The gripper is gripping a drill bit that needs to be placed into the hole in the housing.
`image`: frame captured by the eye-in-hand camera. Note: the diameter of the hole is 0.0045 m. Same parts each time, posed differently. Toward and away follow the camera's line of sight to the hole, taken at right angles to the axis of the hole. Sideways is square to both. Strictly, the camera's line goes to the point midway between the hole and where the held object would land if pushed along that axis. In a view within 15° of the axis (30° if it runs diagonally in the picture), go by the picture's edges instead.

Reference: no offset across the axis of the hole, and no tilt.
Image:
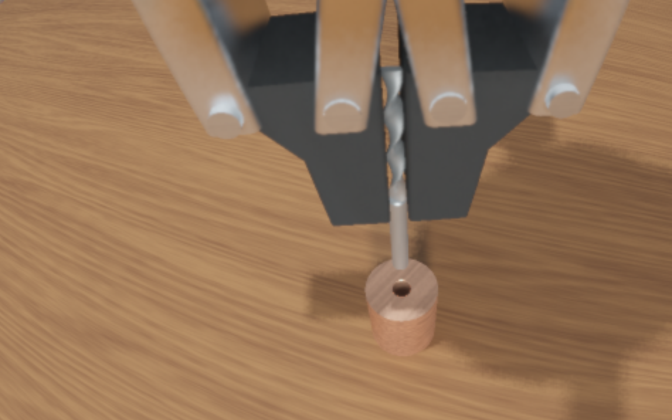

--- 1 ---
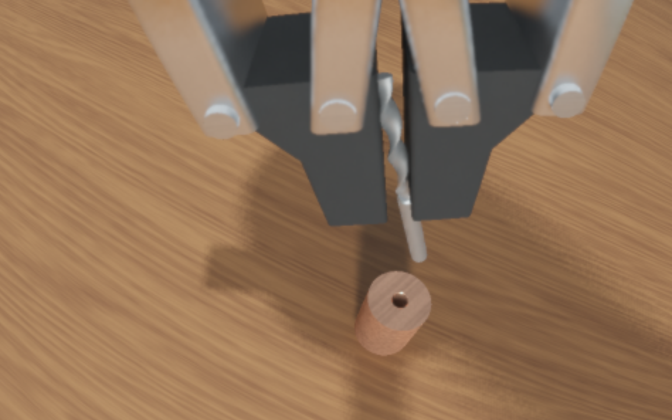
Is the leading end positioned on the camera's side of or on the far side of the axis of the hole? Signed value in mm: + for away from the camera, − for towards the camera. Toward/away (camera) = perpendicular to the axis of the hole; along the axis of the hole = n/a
-0.8

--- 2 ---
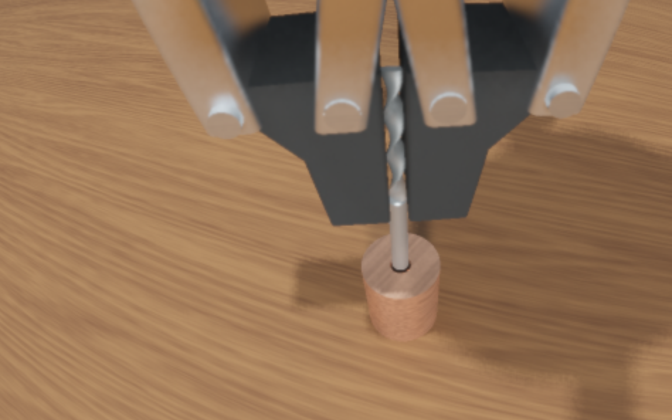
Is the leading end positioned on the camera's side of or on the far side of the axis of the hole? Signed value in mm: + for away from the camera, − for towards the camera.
0.0
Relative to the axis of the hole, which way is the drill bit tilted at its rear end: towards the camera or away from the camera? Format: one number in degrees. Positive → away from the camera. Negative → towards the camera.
-0.4

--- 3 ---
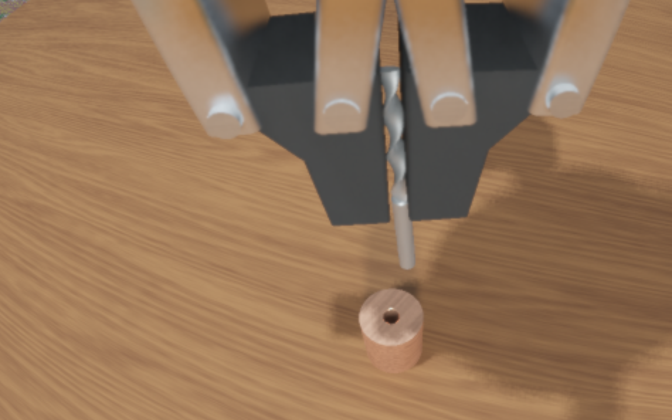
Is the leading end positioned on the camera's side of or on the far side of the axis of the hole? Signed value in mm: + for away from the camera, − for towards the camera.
-1.3
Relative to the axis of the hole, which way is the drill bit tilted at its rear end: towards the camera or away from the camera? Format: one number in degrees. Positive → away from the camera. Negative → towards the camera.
-0.1
